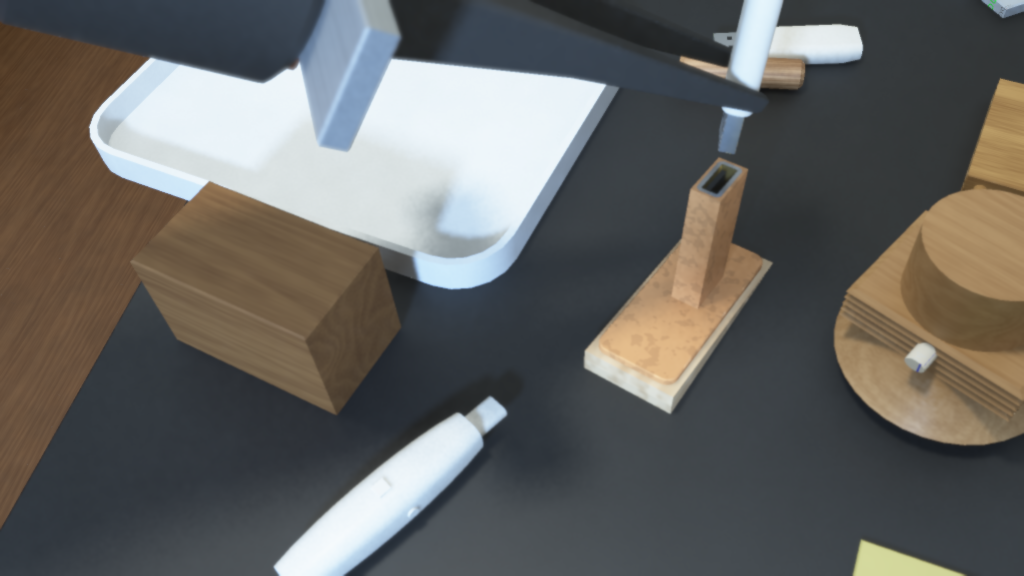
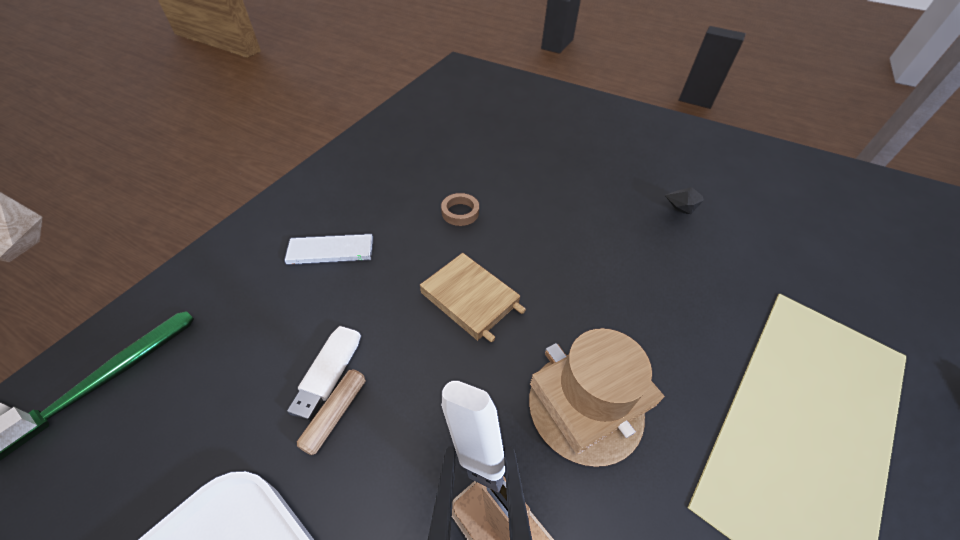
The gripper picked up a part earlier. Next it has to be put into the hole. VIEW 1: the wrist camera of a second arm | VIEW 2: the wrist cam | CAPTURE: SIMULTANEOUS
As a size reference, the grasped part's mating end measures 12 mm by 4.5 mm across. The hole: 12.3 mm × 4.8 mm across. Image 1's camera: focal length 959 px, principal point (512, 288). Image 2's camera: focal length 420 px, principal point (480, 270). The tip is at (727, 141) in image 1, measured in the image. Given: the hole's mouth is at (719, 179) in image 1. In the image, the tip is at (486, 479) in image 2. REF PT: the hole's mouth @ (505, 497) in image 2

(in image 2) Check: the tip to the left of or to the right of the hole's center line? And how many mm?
6.3 mm left

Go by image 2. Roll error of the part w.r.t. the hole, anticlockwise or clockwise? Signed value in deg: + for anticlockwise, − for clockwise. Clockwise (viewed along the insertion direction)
24

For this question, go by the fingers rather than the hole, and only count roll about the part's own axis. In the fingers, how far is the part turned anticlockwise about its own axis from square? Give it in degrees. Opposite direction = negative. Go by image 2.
-28

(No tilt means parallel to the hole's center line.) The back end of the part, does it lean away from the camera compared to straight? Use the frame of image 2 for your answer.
Yes

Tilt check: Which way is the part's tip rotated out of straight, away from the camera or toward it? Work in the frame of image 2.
The tip is rotated 5° toward the camera.

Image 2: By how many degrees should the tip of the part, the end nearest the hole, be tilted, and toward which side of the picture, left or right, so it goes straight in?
4° to the left

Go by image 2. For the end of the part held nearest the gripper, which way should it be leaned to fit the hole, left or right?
right

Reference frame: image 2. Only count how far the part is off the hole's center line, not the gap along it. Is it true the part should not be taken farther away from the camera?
Yes

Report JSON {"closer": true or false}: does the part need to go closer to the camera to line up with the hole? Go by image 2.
{"closer": true}
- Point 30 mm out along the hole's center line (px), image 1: (739, 82)
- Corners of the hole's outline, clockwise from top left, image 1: (722, 163), (738, 170), (717, 194), (700, 187)
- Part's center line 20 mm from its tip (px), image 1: (744, 73)
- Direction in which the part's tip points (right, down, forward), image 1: [-0.07, 0.75, 0.66]
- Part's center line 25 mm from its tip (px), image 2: (477, 443)
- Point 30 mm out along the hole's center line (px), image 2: (504, 465)
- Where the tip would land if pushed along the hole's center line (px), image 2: (486, 486)
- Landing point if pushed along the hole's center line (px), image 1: (723, 161)
